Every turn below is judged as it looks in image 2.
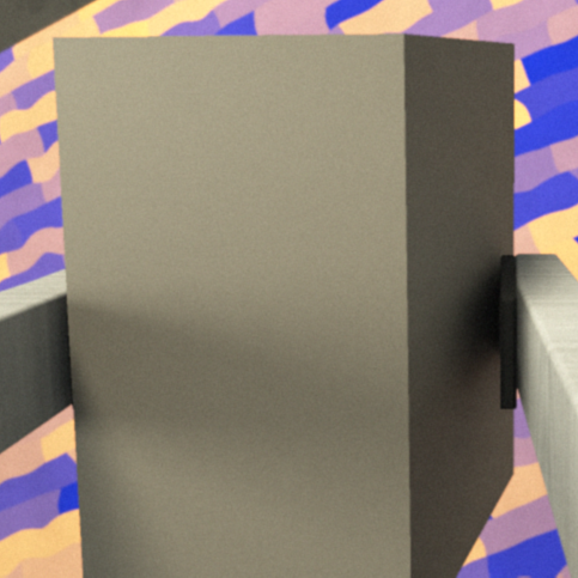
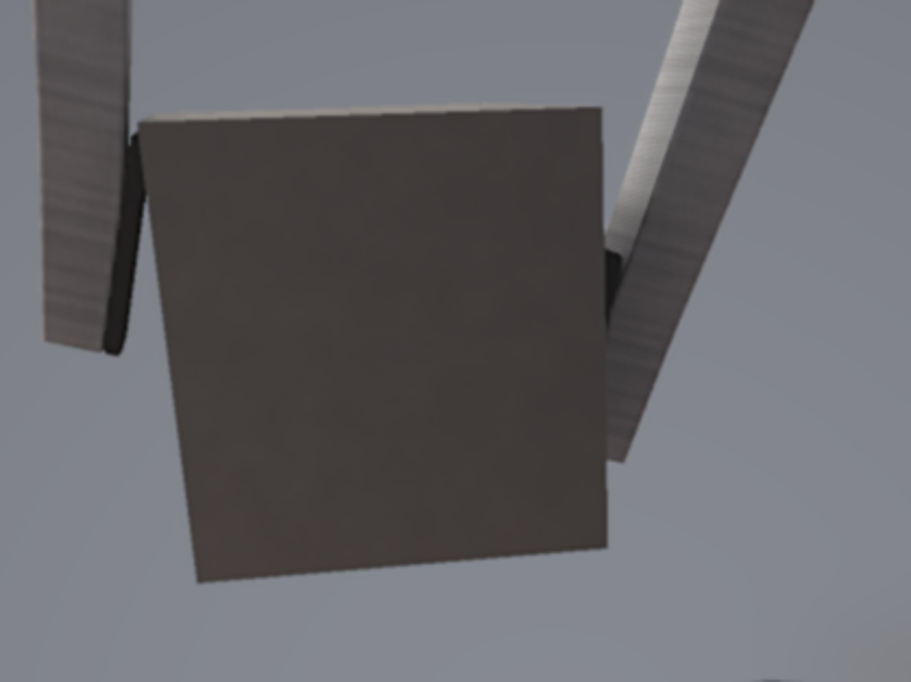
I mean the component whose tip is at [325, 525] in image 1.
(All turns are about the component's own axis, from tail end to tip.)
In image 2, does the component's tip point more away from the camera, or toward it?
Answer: Toward
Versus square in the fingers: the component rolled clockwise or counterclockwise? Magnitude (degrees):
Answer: 16° counterclockwise
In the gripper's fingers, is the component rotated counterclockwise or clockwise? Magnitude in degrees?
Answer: 16° counterclockwise
